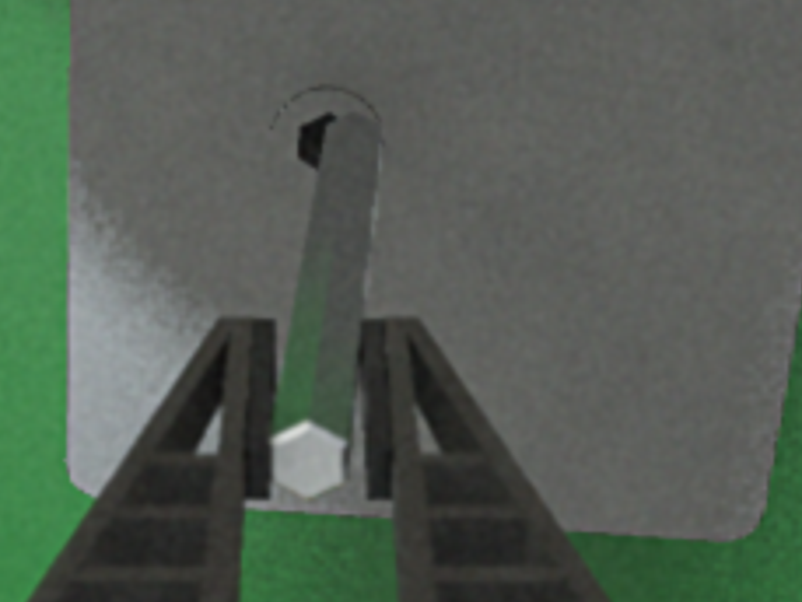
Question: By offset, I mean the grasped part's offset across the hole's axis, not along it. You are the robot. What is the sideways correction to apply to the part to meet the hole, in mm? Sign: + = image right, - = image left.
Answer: -3 mm
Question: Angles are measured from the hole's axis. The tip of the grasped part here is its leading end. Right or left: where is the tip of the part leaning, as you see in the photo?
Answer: right
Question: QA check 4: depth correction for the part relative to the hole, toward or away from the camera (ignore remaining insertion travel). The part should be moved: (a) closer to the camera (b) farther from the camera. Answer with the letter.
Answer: b
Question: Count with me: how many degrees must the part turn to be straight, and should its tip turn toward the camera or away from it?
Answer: 2 degrees, away from the camera.
